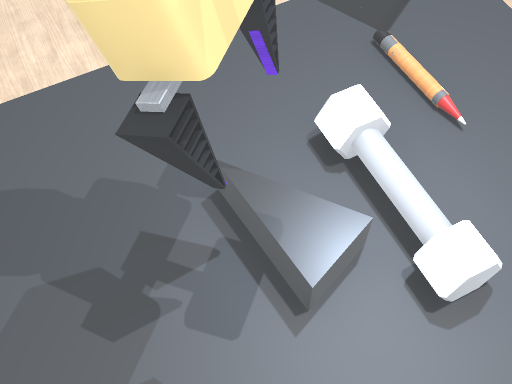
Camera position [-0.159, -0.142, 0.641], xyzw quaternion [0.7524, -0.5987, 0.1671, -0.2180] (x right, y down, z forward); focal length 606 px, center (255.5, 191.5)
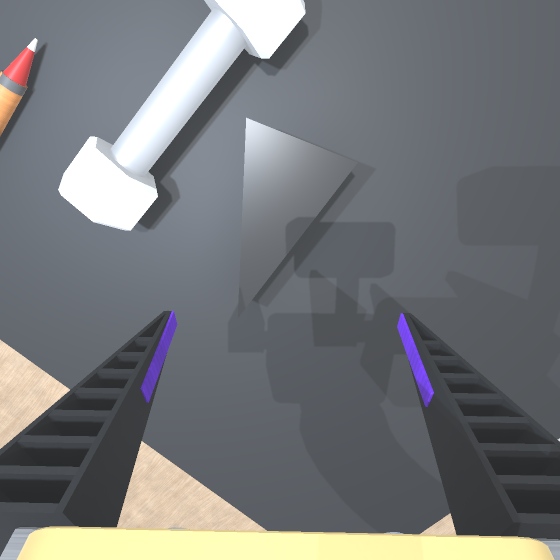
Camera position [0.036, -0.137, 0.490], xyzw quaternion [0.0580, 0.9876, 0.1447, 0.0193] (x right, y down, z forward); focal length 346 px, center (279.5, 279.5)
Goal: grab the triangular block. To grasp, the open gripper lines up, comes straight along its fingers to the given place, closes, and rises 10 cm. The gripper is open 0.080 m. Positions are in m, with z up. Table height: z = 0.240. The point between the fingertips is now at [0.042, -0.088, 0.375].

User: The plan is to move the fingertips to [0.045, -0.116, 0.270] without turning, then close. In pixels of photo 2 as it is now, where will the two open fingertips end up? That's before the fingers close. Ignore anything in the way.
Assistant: [214, 212] and [341, 213]

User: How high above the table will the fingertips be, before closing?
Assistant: 0.030 m

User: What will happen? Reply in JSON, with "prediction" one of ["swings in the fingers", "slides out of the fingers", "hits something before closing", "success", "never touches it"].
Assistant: {"prediction": "success"}

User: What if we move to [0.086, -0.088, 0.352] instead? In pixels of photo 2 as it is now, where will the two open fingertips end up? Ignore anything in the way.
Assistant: [94, 308] and [278, 310]

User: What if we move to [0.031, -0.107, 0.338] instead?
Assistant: [218, 243] and [398, 244]

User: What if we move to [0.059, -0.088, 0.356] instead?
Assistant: [150, 304] and [343, 306]

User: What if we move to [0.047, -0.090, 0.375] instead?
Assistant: [163, 315] and [386, 318]

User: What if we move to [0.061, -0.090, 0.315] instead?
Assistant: [175, 274] and [327, 275]

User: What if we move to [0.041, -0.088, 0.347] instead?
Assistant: [199, 292] and [382, 293]

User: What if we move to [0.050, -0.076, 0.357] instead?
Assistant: [177, 329] and [368, 332]
